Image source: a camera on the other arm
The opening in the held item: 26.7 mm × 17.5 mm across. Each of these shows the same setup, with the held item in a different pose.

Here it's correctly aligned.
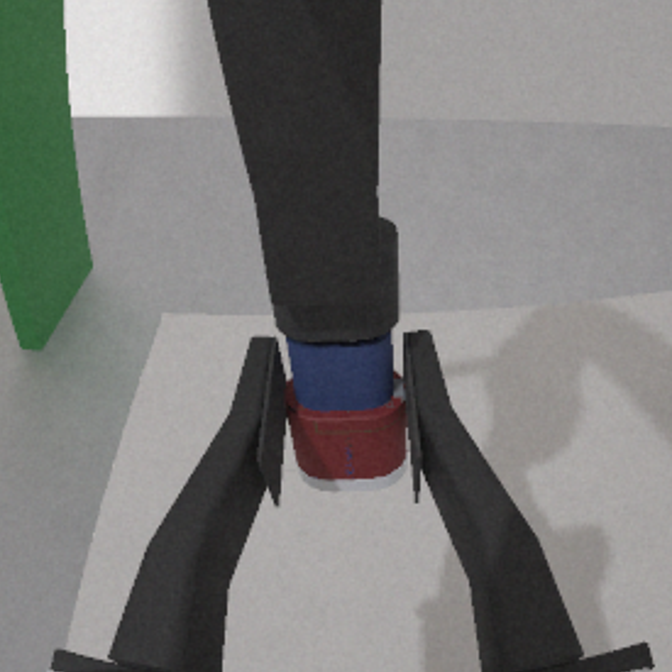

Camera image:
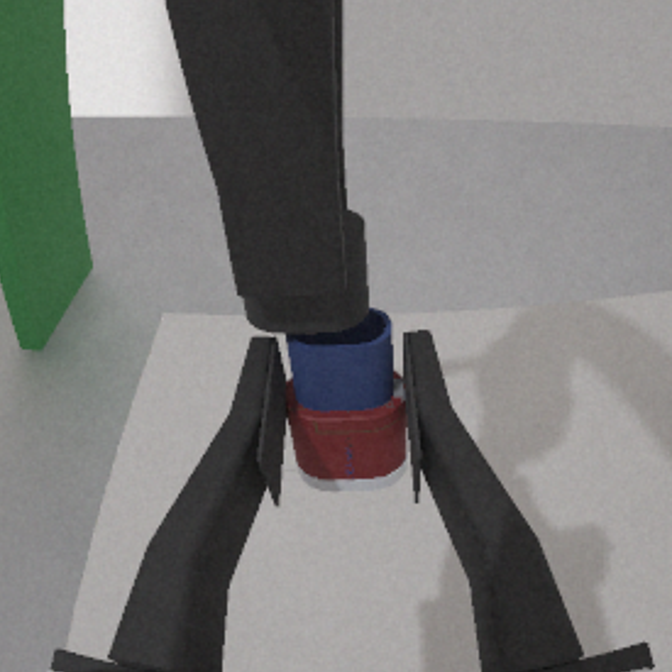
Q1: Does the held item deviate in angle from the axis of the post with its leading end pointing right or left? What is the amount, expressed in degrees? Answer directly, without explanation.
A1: 0°
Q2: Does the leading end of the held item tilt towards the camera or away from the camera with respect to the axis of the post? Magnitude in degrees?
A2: 0°
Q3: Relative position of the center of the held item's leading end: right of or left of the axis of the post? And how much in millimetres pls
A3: 6.8 mm left
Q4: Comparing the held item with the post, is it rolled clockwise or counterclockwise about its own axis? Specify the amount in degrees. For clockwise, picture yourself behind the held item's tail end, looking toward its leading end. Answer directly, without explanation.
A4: 0°
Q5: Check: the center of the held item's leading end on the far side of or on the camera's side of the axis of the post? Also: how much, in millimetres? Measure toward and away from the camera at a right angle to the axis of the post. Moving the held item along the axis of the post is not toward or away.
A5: 2.2 mm to the far side
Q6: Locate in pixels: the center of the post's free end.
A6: [338, 326]
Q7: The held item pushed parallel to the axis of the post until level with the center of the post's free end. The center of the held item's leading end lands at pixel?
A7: [309, 324]

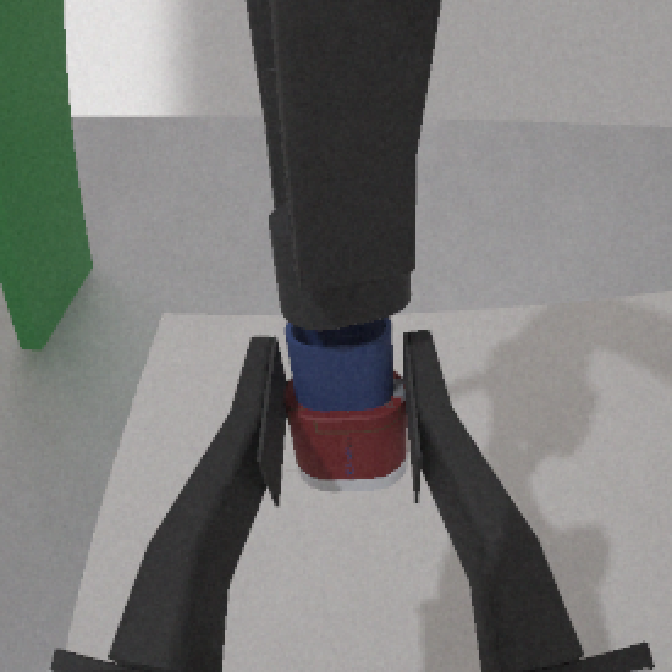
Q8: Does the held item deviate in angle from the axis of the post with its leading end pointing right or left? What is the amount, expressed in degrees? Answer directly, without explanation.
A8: 0°
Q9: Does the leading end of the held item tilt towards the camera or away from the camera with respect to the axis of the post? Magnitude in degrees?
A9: 0°
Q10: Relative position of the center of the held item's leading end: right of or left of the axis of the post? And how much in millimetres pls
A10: 2.2 mm right
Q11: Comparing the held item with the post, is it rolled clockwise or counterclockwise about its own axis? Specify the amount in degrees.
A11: 16° counterclockwise
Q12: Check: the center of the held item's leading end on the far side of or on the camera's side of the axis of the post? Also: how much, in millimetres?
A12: 3.6 mm to the camera's side
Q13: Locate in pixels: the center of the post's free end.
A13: [338, 326]
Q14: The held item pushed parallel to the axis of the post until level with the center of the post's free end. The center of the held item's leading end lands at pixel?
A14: [348, 334]

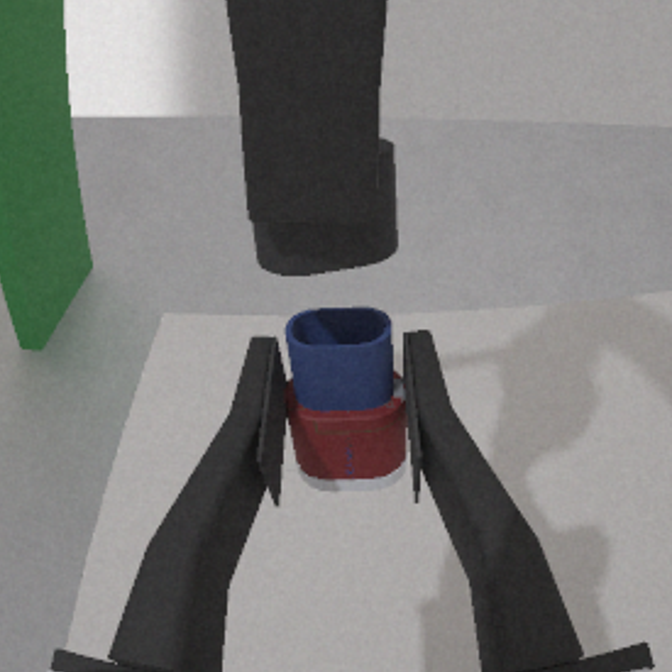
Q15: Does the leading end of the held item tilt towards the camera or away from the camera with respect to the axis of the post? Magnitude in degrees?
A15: 4° towards
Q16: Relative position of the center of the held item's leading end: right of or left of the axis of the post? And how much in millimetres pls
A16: 0.9 mm left
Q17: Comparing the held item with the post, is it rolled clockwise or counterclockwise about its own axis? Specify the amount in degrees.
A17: 16° counterclockwise
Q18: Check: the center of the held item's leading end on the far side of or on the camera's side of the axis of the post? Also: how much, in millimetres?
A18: 6.5 mm to the camera's side
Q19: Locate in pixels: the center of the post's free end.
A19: [338, 326]
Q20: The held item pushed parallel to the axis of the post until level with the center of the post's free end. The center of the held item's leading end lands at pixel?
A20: [336, 343]

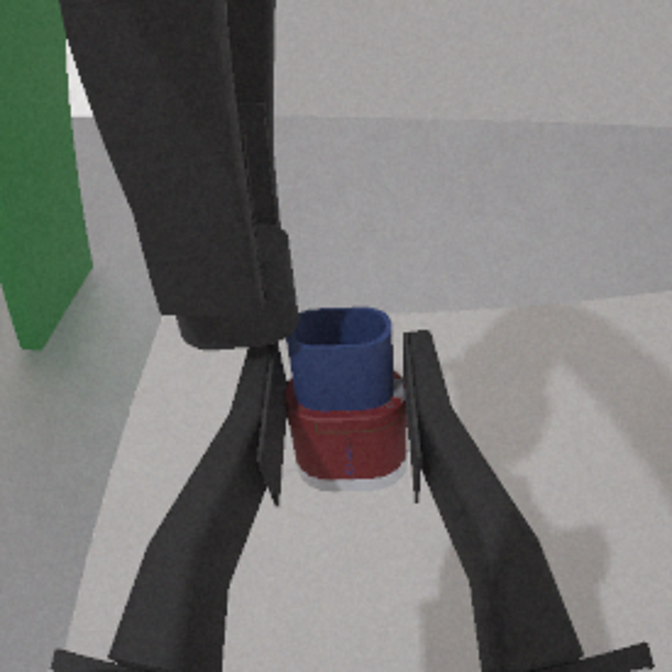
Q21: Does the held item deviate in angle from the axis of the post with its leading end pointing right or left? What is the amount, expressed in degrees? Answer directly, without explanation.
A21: 0°
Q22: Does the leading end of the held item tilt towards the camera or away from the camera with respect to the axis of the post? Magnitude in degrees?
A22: 2° away
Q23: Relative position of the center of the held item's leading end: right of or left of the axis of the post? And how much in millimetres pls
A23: 23.5 mm left
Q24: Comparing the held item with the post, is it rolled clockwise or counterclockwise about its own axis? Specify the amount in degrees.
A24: 9° counterclockwise
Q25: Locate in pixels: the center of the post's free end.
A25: [338, 326]
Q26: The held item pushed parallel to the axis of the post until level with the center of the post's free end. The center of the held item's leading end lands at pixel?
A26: [240, 326]

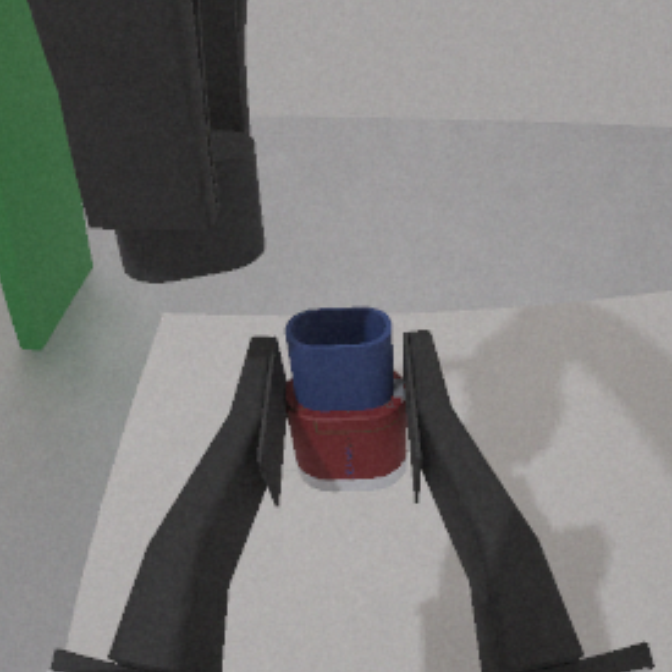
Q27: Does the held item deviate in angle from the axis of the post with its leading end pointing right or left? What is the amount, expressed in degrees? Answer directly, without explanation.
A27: 1° left
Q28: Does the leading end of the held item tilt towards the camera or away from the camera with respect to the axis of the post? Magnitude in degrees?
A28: 1° away
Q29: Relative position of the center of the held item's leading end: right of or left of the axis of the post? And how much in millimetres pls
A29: 28.9 mm left
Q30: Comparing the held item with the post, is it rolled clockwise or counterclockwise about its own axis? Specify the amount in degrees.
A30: 22° counterclockwise
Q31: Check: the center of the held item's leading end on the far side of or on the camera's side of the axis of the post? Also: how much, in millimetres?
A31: 7.0 mm to the camera's side
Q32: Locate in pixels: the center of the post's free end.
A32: [338, 326]
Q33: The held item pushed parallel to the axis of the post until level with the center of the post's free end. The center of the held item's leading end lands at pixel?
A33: [217, 362]

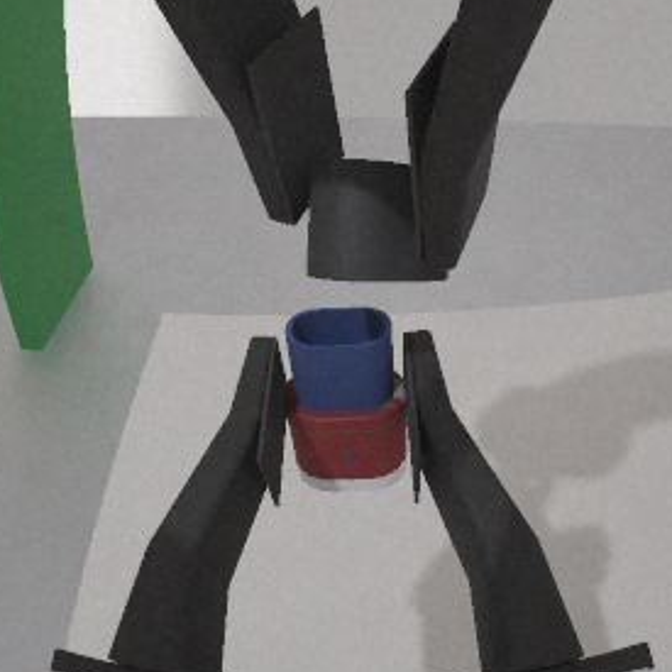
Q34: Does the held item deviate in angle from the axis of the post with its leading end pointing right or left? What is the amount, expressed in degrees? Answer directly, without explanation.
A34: 6° left
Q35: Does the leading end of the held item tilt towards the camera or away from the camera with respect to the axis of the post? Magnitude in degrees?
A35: 27° towards
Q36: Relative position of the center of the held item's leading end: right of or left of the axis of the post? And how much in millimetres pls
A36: 9.5 mm right
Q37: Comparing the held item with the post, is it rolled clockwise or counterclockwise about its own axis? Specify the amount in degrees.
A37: 33° counterclockwise
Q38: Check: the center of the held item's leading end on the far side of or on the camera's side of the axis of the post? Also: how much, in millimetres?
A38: 13.7 mm to the camera's side
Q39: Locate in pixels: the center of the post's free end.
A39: [338, 326]
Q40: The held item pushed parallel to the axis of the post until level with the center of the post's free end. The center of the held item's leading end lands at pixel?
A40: [382, 360]

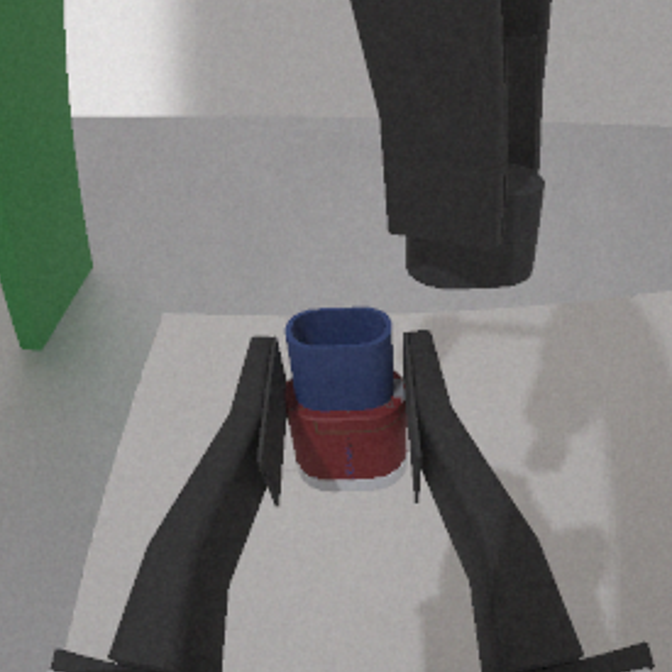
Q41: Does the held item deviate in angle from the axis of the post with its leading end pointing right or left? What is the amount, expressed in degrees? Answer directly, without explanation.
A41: 3° left
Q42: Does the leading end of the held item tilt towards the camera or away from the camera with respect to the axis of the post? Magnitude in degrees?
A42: 0°
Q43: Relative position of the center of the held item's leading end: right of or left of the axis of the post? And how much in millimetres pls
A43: 30.8 mm right
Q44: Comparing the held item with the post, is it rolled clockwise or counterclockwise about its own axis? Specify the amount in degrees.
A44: 0°
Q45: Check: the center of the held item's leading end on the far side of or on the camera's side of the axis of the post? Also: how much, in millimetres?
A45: 2.5 mm to the far side
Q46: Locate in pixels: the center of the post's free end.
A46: [338, 326]
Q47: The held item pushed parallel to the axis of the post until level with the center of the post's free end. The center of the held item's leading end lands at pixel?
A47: [467, 317]
